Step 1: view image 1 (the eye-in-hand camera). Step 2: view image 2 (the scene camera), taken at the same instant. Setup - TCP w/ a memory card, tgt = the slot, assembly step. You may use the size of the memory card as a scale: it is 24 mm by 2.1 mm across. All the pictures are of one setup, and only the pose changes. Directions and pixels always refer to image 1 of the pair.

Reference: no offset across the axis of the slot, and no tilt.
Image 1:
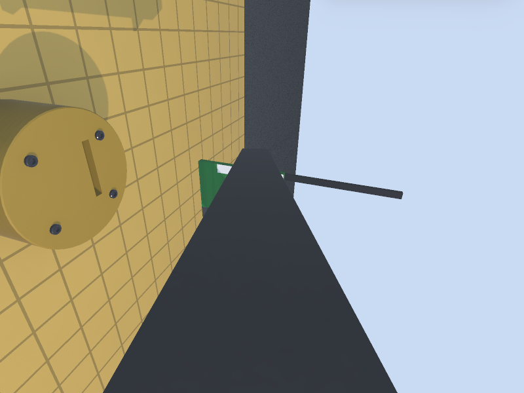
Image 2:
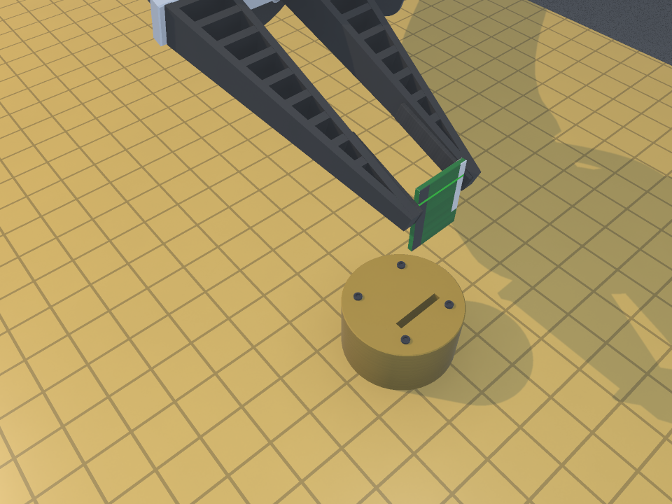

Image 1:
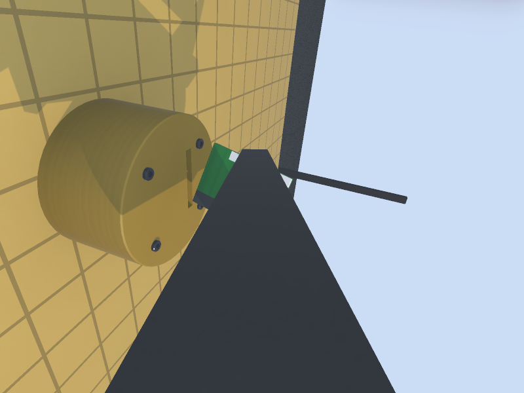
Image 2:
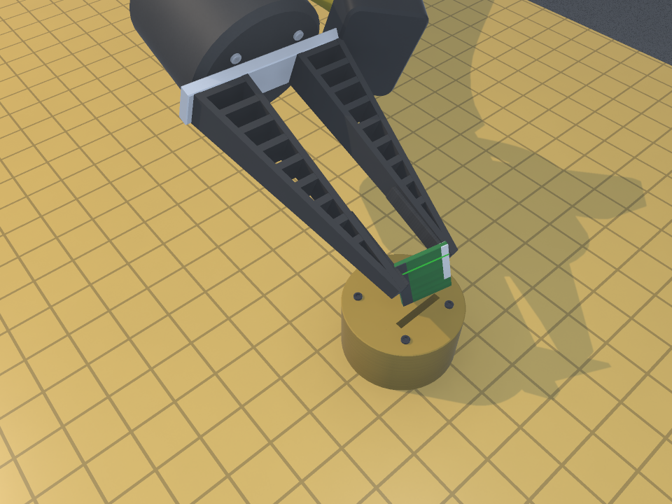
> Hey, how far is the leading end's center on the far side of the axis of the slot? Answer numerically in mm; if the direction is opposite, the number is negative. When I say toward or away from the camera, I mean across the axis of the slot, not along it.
-3.2
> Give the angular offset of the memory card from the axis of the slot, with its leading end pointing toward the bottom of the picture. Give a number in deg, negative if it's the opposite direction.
-12
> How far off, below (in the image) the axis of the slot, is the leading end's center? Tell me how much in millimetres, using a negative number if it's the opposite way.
-4.1
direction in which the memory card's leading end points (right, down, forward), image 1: [-0.87, -0.43, 0.22]

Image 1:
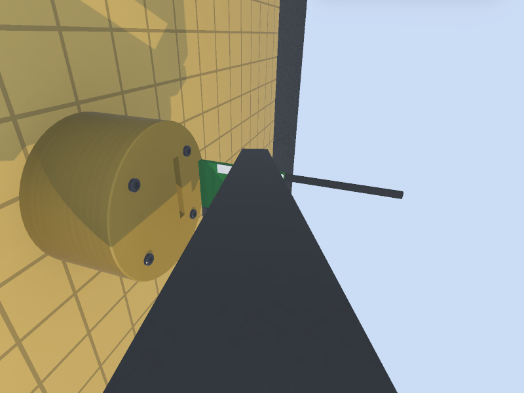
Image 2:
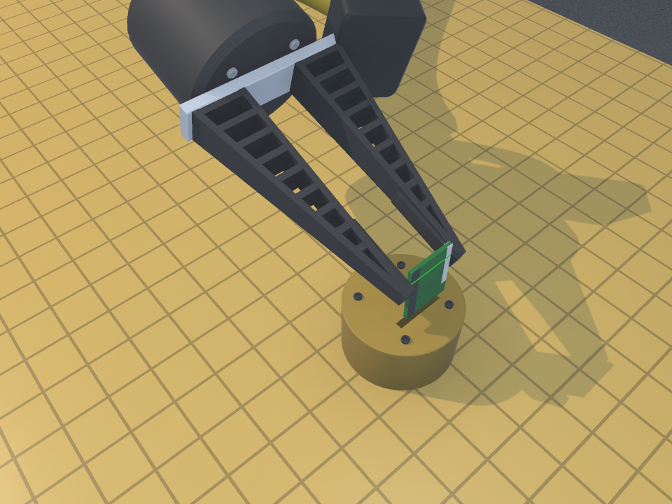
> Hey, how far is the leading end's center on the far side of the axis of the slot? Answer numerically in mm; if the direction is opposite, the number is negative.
2.0
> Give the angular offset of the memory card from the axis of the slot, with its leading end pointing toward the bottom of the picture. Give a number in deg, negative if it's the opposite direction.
-1
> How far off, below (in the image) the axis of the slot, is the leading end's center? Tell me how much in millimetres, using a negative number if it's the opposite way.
-1.2
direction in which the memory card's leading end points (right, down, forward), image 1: [-0.95, -0.17, 0.27]

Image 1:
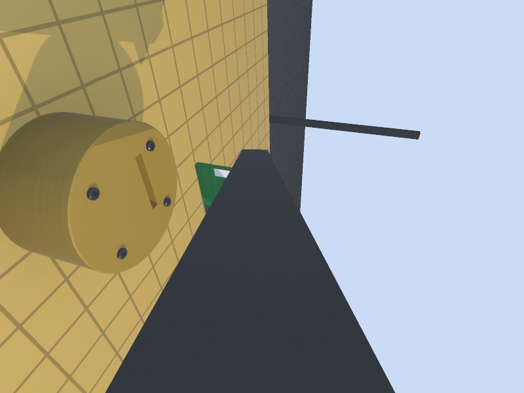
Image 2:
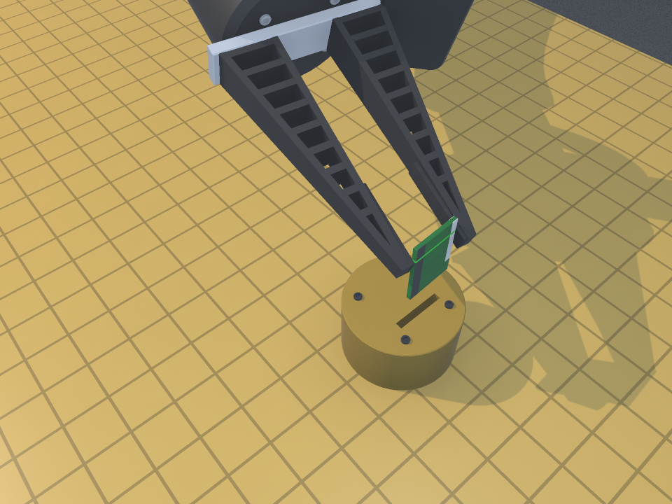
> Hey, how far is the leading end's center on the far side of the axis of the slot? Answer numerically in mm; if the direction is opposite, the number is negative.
1.5
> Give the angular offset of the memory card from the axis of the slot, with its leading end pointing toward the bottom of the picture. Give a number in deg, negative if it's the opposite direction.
0
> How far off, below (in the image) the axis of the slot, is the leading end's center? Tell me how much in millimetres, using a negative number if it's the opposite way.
-1.4
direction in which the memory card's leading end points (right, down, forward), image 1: [-0.95, -0.17, 0.27]

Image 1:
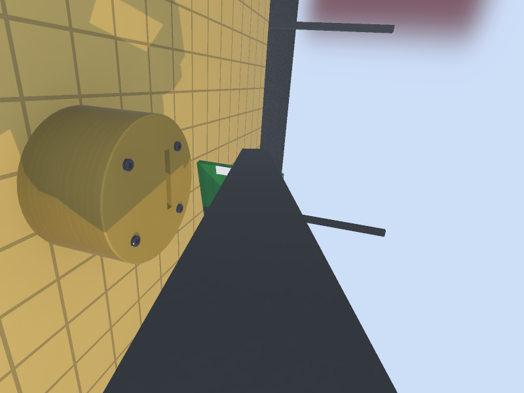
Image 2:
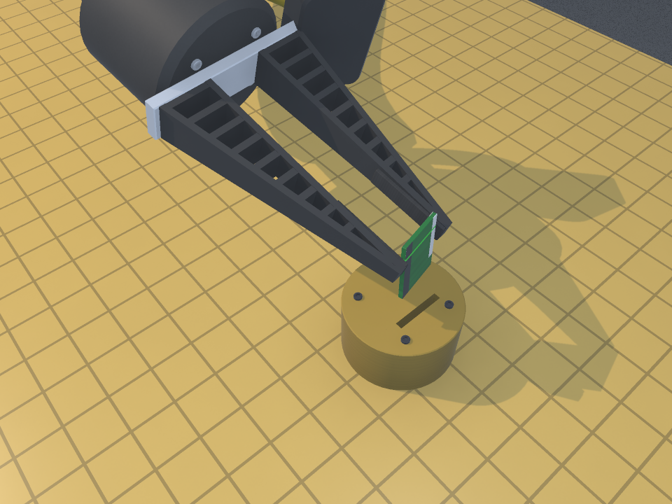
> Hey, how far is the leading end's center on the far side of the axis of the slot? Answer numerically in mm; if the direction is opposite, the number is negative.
-4.8
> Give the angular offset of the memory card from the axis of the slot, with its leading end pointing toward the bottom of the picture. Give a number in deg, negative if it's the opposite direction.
-1
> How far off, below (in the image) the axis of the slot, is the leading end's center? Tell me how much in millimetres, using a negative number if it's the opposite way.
1.4
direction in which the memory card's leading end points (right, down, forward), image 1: [-0.95, -0.17, 0.27]
